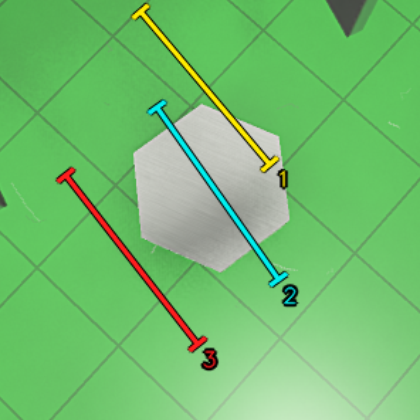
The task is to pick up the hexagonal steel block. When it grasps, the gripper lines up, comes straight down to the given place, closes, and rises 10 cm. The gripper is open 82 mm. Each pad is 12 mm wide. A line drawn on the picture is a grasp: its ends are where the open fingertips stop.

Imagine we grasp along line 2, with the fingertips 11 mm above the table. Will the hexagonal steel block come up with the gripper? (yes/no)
yes
